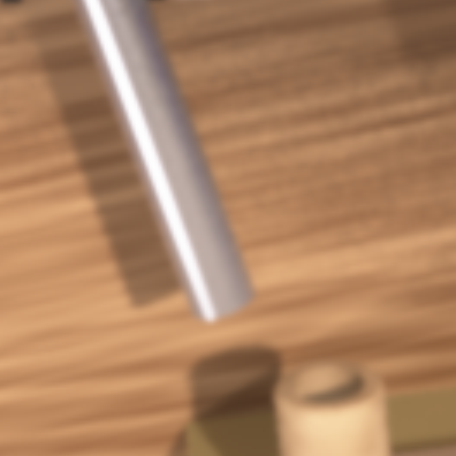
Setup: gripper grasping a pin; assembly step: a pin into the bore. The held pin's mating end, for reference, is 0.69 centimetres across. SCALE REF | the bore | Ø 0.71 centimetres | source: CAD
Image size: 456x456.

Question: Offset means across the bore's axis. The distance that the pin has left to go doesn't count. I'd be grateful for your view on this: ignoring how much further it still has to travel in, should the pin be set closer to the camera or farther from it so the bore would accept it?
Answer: closer
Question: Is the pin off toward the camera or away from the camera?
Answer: away from the camera
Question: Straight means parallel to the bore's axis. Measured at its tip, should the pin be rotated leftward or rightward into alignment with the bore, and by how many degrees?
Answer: Leftward, 13.2°
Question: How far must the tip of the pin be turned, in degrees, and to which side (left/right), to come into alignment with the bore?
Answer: 13.2 degrees, left
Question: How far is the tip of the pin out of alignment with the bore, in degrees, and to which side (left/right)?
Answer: 13.2 degrees, right
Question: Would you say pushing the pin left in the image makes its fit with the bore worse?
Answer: Yes
